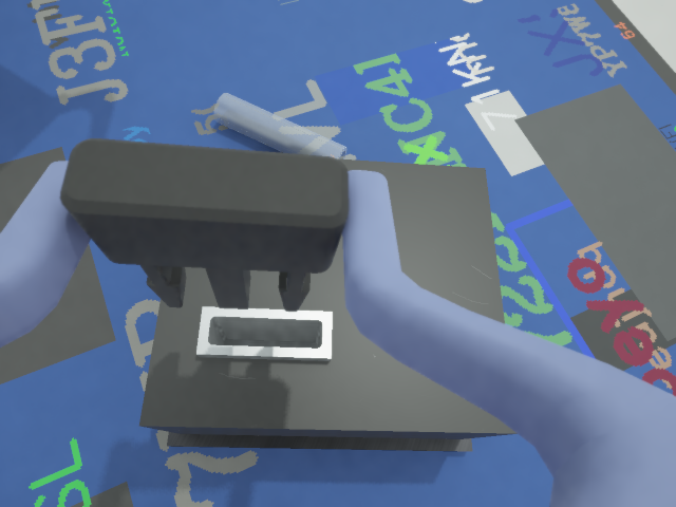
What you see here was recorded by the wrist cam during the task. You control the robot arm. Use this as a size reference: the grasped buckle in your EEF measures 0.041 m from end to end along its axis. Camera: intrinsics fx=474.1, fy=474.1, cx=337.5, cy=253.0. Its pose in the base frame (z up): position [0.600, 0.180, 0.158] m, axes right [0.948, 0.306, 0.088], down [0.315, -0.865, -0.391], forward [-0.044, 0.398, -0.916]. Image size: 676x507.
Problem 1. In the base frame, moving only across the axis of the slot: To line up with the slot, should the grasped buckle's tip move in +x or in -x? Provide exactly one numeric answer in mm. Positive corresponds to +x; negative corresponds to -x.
4
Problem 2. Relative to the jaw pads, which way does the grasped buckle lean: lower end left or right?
Left
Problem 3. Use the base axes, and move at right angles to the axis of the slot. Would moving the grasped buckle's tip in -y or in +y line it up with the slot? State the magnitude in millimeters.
+y, 1 mm
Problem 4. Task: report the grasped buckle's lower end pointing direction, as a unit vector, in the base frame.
[-0.05, -0.01, -1.00]
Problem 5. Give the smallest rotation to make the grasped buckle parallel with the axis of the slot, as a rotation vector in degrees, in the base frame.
[0, -3, 0]
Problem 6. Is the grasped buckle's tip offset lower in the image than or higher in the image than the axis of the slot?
Higher
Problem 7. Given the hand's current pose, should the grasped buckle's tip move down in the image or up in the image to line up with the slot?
Down
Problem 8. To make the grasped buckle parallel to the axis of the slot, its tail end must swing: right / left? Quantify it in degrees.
Left, 3°
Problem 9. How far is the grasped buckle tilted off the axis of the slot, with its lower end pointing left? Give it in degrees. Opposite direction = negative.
3
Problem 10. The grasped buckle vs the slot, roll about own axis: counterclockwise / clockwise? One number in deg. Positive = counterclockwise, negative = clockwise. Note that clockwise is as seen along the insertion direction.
1
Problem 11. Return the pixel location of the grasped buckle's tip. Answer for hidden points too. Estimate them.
(235, 293)
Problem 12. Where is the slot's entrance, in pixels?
(266, 332)
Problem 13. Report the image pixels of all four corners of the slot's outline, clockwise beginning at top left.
(210, 316), (322, 320), (322, 348), (207, 344)
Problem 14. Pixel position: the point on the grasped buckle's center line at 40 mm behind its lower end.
(211, 181)
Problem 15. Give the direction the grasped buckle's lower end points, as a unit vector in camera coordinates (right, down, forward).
[-0.13, 0.38, 0.92]
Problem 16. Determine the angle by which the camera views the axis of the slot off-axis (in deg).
14°
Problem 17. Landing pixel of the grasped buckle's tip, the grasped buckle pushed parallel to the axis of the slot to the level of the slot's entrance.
(248, 329)
